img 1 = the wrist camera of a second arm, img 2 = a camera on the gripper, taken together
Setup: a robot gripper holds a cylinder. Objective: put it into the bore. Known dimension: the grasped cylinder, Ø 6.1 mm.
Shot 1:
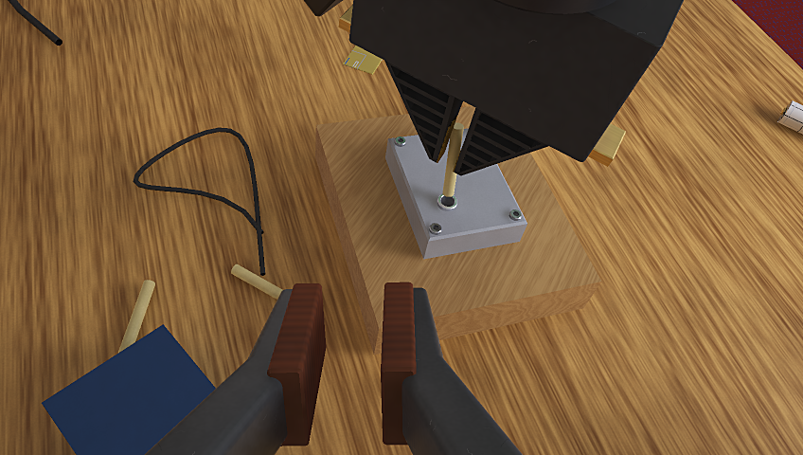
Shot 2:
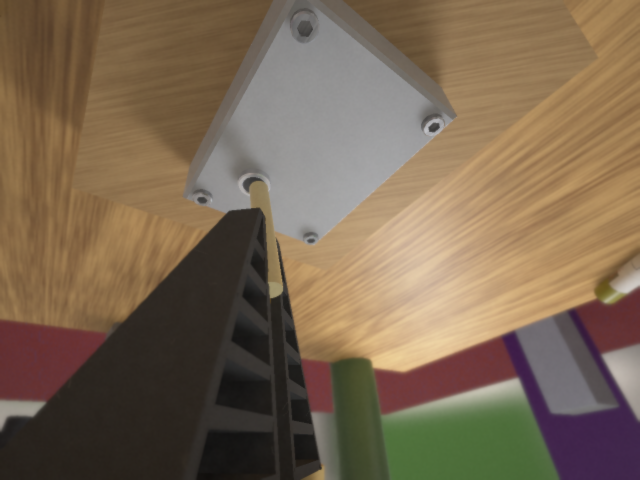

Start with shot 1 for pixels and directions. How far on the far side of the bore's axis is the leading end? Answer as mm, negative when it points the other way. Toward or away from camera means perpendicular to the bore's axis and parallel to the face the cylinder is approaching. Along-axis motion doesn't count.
2.4

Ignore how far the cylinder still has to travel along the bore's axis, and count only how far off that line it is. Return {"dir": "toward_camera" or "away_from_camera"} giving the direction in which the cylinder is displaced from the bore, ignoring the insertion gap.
{"dir": "away_from_camera"}

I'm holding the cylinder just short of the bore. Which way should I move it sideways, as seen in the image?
Right.

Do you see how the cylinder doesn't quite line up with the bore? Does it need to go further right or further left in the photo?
It needs to go further right.

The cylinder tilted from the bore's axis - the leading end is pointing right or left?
right

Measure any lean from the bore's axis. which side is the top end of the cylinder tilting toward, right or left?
left

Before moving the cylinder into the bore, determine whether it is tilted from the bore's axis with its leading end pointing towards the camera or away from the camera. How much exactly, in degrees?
towards, 10°

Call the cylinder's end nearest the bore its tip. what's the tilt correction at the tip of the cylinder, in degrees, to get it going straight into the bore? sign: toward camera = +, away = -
-10°
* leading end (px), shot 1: (448,193)
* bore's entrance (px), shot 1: (447,200)
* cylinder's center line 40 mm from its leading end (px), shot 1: (457,130)
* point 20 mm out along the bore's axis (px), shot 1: (454,175)
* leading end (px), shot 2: (258,188)
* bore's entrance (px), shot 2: (254,186)
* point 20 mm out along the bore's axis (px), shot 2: (251,232)
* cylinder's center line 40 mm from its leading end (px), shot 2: (269,282)
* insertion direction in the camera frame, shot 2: [-0.08, -0.81, 0.58]
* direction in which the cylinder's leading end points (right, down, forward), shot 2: [-0.19, -0.70, 0.69]
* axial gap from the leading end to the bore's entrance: 3.1 mm
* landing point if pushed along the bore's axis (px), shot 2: (259,182)
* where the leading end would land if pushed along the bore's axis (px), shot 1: (447,197)

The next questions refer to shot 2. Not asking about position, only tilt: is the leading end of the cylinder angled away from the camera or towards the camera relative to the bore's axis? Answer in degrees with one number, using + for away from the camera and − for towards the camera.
10
